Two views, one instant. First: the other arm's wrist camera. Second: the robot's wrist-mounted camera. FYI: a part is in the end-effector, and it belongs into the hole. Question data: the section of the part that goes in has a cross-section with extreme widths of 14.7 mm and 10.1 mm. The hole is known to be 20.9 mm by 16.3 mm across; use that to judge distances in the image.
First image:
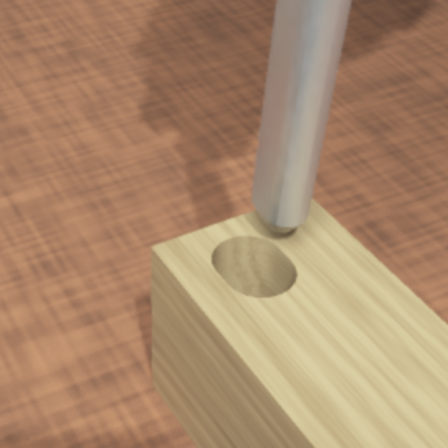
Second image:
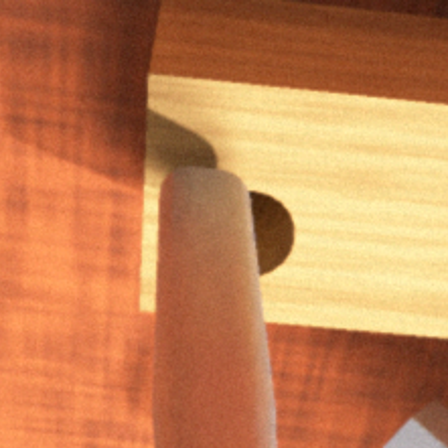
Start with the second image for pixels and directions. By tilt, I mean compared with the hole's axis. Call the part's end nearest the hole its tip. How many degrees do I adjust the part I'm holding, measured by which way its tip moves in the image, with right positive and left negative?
2°
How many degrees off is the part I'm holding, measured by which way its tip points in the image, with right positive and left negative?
-2°
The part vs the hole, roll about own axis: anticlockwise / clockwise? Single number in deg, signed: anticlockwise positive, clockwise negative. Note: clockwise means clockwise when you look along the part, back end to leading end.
-2
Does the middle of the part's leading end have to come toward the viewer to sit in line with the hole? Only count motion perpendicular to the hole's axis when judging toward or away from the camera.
no
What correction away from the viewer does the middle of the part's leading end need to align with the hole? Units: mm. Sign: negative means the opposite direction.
10
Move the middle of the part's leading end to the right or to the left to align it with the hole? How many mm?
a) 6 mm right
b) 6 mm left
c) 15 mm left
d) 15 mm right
a
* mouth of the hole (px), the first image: [253, 265]
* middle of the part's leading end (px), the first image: [277, 220]
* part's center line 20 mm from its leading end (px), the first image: [289, 143]
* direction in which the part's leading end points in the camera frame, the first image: [-0.01, 0.62, 0.78]
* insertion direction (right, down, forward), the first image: [0.01, 0.65, 0.76]
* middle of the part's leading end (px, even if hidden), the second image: [203, 187]
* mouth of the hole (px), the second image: [236, 234]
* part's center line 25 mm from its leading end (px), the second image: [207, 262]
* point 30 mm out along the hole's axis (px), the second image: [236, 326]
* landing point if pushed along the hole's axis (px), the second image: [204, 176]
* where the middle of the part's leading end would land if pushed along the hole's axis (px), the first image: [275, 235]
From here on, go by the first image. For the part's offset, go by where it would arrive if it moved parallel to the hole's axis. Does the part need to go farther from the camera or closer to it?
Closer to the camera, by 11 mm.
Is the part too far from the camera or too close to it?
Too far from the camera, by 11 mm.
